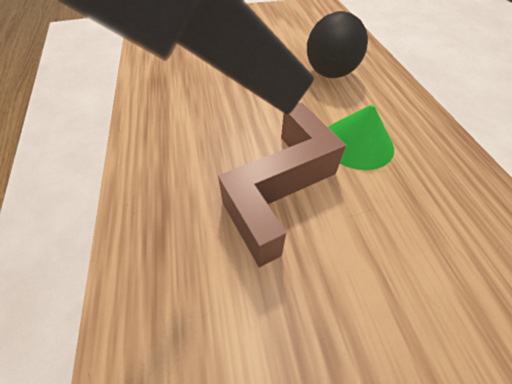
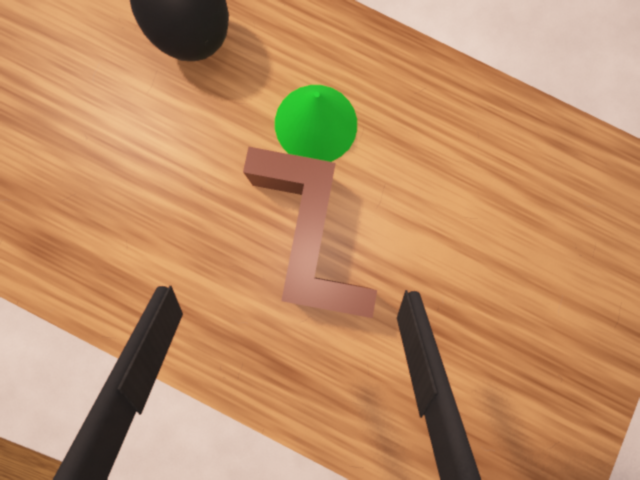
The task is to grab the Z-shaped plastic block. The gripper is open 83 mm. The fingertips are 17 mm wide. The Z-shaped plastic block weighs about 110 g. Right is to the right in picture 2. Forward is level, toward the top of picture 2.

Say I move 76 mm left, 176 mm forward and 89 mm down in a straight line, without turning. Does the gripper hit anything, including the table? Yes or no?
No
